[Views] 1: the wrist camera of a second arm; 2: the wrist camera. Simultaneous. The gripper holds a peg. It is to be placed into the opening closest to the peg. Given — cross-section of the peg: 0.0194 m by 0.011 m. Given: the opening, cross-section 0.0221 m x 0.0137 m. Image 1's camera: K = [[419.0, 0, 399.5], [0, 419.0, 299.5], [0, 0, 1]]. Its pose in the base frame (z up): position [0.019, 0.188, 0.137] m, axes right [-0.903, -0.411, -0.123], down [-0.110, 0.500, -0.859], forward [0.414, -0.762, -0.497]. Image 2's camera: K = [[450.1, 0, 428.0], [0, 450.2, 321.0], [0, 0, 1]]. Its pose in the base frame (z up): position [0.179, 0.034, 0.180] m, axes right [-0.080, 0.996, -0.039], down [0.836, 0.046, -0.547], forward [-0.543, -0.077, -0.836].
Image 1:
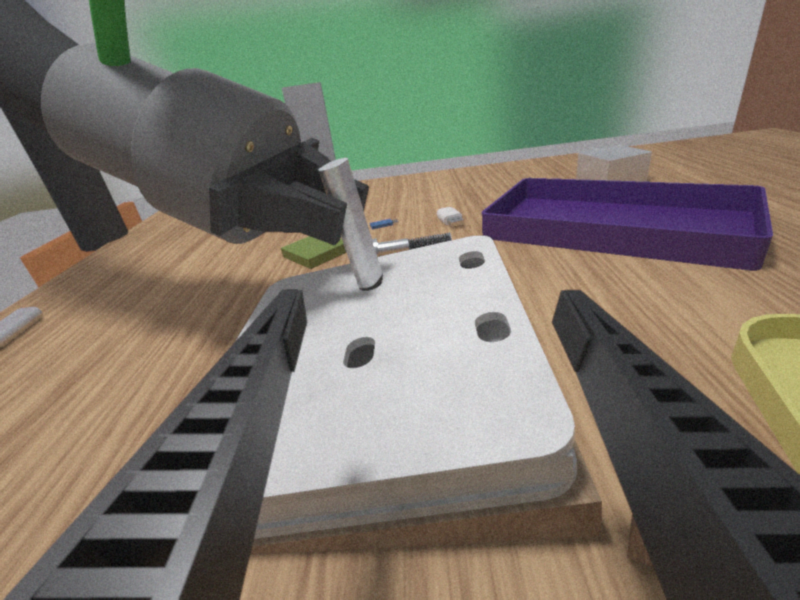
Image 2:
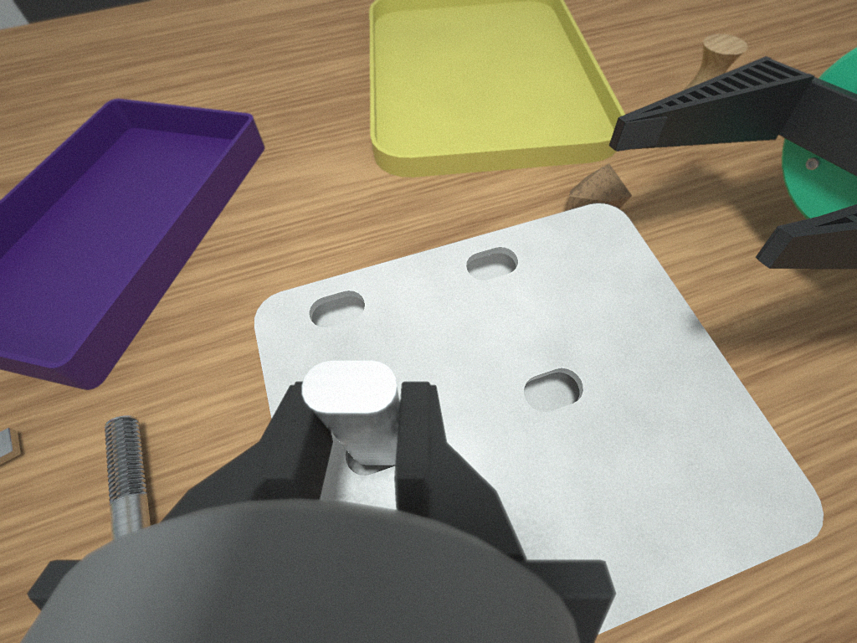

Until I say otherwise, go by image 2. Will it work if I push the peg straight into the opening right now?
Not yet. Turn the peg 18.9 degrees counterclockwise, as seen from its rear end. Then push it straight in.
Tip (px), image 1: (370, 279)
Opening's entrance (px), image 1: (371, 281)
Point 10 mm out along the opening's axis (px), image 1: (366, 265)
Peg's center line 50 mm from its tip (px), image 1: (342, 194)
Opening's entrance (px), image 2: (377, 450)
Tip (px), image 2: (379, 448)
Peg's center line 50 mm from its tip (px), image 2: (359, 406)
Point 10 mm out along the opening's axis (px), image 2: (374, 444)
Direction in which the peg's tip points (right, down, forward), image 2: [0.00, 0.45, 0.89]
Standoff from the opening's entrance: 2 mm
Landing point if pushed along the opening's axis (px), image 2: (380, 449)
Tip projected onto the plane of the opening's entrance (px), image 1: (371, 282)
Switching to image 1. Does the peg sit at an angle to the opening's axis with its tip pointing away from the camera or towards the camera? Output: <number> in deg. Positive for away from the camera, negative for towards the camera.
0.0
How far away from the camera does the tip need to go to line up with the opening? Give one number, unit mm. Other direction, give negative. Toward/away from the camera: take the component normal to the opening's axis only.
1
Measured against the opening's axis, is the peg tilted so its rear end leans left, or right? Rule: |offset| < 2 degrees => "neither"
neither
